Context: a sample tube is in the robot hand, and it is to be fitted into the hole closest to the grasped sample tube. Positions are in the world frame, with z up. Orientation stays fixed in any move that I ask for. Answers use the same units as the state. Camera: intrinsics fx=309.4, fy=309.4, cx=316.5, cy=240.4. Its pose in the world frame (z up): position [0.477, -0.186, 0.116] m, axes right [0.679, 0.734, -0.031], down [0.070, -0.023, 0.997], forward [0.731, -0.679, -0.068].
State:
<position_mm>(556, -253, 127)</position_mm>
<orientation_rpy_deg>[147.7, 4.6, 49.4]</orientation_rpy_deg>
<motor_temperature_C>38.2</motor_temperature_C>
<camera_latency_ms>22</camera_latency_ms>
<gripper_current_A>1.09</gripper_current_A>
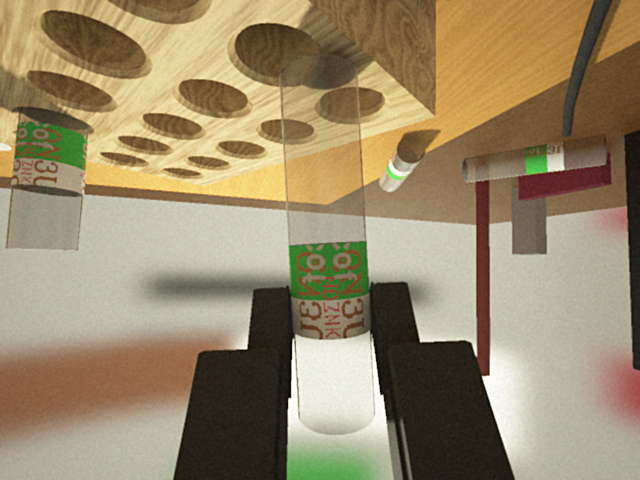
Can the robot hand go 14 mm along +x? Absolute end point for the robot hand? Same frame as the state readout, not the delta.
(570, -253, 127)

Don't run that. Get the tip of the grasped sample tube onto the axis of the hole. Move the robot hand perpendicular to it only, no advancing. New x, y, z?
(544, -259, 127)
